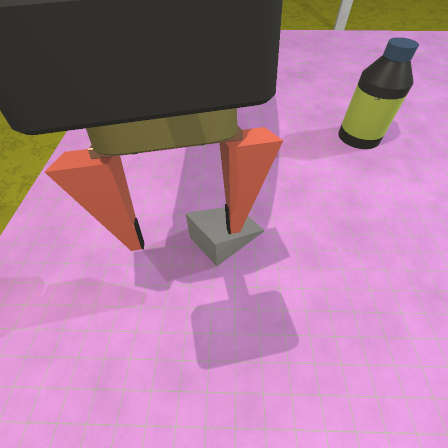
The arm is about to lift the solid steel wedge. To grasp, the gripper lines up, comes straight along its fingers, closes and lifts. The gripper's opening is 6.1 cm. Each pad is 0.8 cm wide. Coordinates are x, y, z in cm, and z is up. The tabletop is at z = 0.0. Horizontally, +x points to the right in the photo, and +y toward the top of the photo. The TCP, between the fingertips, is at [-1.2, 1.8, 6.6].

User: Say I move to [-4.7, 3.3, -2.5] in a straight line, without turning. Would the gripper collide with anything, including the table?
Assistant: Yes.
